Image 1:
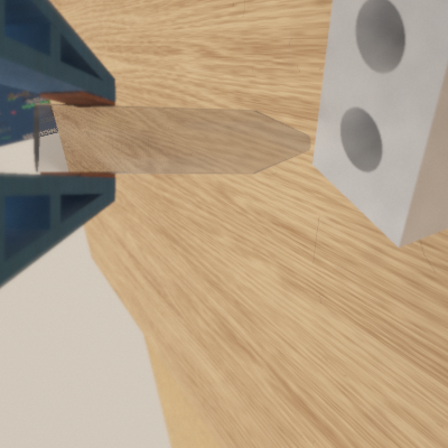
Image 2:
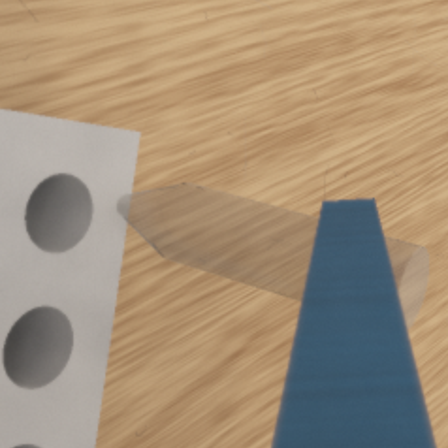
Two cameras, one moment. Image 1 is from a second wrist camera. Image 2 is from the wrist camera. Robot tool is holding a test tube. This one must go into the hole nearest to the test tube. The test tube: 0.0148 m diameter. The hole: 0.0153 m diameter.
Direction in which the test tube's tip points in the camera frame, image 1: [0.98, 0.00, 0.22]
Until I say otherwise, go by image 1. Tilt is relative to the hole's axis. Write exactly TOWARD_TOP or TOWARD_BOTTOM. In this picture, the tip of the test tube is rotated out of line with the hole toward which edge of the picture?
TOWARD_BOTTOM
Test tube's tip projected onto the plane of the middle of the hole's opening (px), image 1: x=338, y=134
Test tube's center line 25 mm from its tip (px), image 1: x=203, y=141
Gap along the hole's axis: 9 mm
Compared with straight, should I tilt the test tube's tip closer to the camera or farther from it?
Farther from the camera.
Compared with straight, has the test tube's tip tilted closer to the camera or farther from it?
Closer to the camera.
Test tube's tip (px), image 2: x=122, y=204
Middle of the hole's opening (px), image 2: x=59, y=213
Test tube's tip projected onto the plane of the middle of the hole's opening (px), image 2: x=95, y=200
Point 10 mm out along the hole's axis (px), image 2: x=91, y=217
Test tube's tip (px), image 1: x=308, y=143
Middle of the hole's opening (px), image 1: x=360, y=140
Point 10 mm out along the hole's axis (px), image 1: x=323, y=151
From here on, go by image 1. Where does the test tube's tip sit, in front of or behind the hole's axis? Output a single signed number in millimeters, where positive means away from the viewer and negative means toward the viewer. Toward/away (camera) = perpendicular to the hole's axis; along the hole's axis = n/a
8
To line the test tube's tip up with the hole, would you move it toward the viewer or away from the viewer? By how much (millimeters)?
Toward, 8 mm
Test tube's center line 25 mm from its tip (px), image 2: x=232, y=236
